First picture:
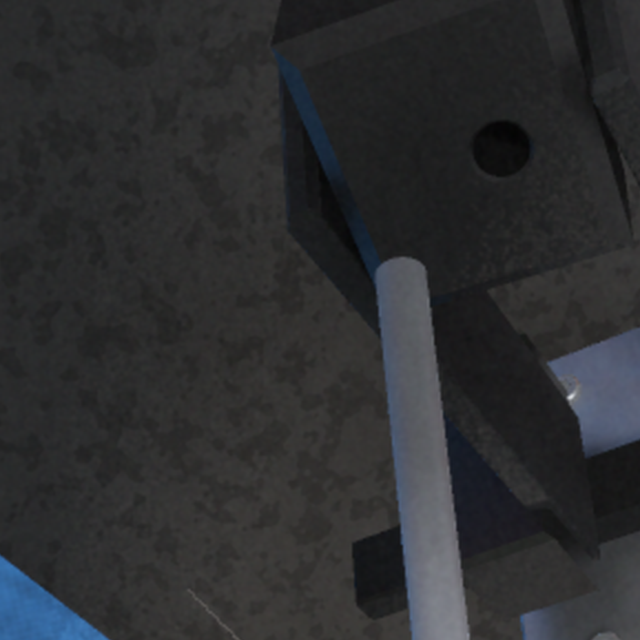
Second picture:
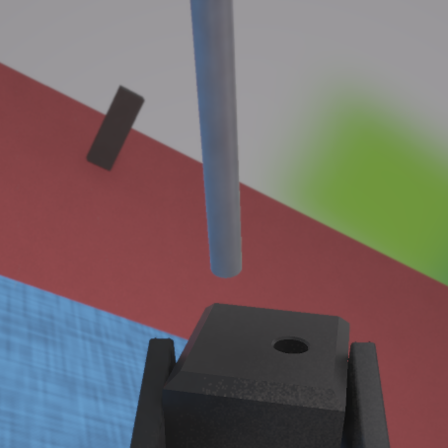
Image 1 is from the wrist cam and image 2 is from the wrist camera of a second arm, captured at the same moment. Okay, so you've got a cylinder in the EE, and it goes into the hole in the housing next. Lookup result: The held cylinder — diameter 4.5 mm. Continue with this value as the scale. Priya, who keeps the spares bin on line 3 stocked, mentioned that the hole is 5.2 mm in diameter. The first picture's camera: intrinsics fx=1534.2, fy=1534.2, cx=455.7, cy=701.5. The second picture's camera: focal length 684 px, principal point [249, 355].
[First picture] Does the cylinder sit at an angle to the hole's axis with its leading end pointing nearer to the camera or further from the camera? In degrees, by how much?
Nearer, 21 degrees
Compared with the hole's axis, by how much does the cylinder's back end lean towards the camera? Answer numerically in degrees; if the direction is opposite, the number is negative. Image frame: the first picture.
-21
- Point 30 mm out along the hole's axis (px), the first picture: [504, 333]
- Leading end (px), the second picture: [226, 267]
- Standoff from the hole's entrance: 12.2 mm
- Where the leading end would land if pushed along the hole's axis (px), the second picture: [223, 343]
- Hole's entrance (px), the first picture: [501, 151]
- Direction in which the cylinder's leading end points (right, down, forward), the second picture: [0.02, 0.66, 0.75]
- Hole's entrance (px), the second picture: [291, 344]
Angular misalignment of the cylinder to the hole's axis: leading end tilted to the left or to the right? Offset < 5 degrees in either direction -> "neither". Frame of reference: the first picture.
Left
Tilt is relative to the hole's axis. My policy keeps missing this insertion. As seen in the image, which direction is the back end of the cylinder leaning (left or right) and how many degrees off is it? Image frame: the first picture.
Right, 7 degrees
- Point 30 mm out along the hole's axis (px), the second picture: [309, 141]
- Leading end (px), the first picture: [400, 274]
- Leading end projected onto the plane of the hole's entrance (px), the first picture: [405, 206]
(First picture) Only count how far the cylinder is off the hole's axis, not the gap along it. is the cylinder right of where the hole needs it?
no
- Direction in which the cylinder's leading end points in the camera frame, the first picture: [-0.10, -0.91, 0.40]
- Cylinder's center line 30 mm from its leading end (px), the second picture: [215, 61]
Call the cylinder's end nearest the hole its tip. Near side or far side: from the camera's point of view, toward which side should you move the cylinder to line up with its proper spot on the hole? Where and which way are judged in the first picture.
Near side
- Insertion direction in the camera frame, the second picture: [-0.05, 0.89, 0.46]
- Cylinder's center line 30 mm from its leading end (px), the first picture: [433, 576]
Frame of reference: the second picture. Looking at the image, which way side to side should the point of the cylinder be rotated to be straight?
Left
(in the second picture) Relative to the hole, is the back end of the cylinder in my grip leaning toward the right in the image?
No
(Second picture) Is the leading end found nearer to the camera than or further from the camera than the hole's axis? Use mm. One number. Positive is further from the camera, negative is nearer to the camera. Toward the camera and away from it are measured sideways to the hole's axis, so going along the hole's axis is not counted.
-1.0
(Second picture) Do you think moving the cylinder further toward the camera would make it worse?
Yes
